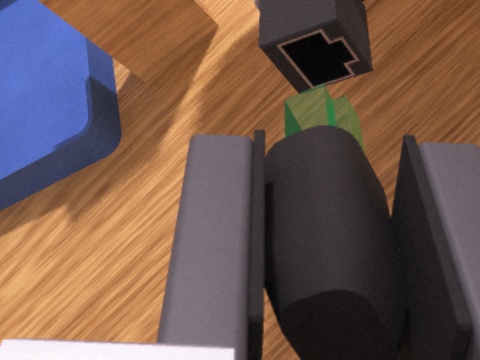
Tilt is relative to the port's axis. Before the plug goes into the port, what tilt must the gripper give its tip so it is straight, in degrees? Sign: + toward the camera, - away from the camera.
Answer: +20.8°

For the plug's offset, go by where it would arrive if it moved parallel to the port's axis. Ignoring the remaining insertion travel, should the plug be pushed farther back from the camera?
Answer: Yes.

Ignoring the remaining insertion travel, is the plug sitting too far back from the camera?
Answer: No.
